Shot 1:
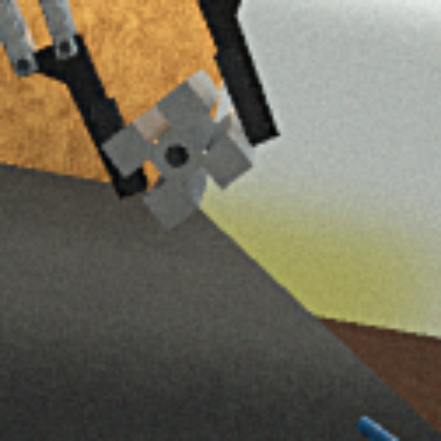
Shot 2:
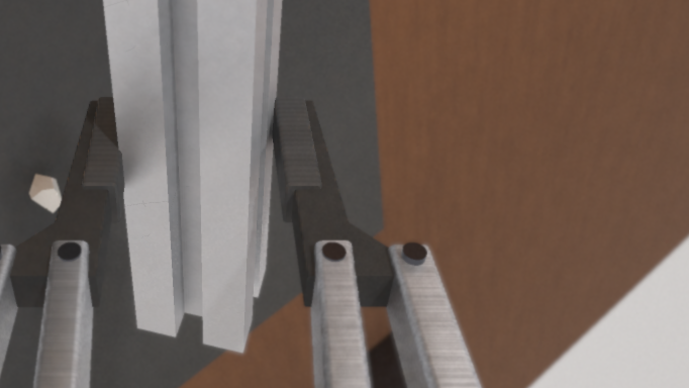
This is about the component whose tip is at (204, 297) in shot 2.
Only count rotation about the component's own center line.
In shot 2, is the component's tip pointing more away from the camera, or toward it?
away
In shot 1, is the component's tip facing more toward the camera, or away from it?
toward
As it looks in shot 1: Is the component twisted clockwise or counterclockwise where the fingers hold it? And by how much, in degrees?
16° counterclockwise
